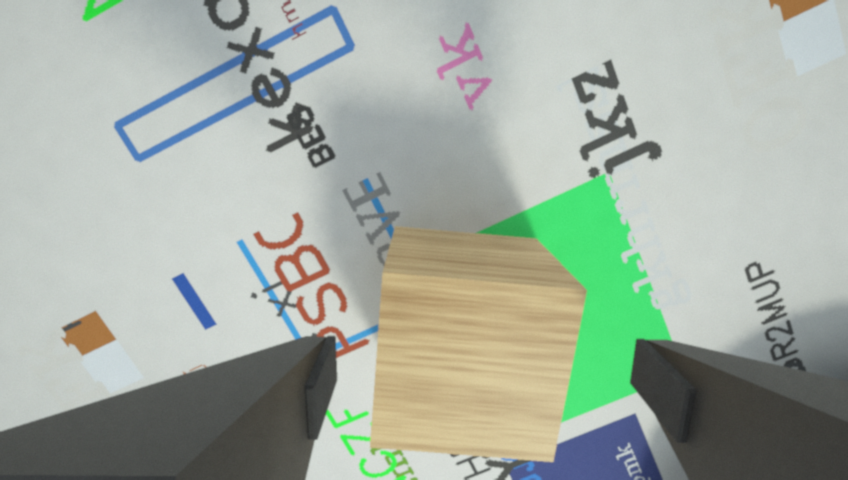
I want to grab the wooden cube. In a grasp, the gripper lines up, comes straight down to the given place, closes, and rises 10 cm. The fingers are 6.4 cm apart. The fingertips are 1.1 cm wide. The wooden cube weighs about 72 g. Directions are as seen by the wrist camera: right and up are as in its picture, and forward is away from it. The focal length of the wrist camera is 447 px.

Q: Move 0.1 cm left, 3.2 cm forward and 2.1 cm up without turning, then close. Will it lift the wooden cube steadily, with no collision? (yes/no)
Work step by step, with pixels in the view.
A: Open fingertips: (354, 256) and (575, 259)
Their height above the table: 2.6 cm
Way in: clear.
The fingers overlap it by 2.3 cm from their tips.
Width at the pads: 4.9 cm
Once gripped, the pads press on it head-on.
Weight: about 72 g
Center of mass: (464, 329), 2.4 cm horizontally from the middle of where it's gripped
The pads can hold that.
Answer: yes
